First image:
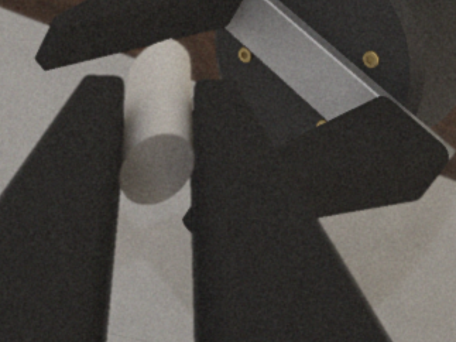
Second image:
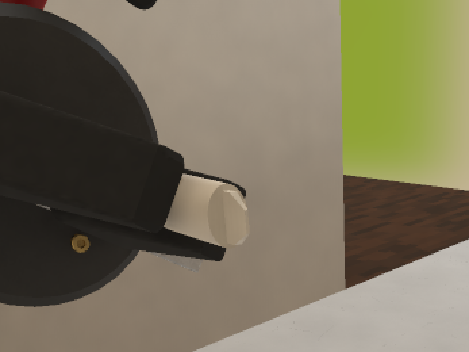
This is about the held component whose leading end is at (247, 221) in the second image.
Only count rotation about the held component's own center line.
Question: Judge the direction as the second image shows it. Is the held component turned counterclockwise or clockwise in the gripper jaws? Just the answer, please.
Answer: Counterclockwise
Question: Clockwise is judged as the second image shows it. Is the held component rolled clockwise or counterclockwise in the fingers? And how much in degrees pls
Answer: Counterclockwise, 30°
